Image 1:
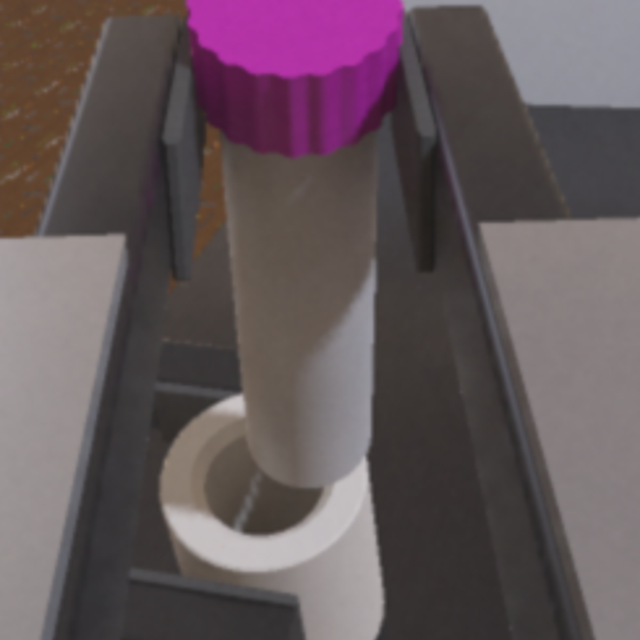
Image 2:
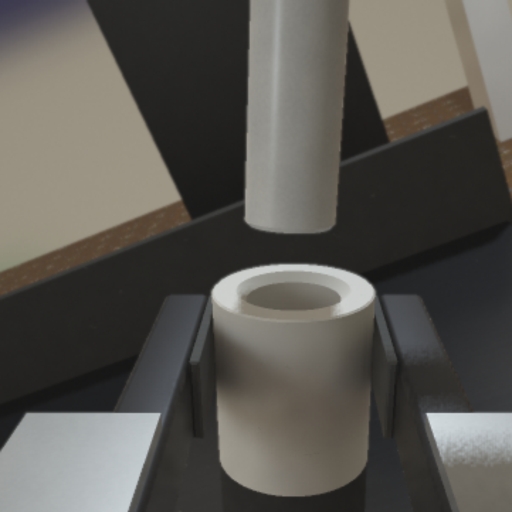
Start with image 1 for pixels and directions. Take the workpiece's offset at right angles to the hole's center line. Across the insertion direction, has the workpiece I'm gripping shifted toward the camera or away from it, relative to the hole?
It has shifted toward the camera.

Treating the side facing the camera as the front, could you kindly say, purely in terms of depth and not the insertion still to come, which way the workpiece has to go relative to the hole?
Toward the back

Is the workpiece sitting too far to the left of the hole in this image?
No

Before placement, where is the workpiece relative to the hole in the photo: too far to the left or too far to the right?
It's too far to the right.

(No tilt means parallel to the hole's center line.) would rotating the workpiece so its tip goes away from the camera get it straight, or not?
no

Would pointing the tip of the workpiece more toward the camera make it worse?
No

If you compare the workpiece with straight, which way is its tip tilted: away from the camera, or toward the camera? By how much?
Away from the camera, 5 degrees

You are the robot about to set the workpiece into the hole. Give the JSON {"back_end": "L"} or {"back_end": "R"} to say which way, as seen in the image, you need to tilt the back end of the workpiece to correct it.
{"back_end": "L"}
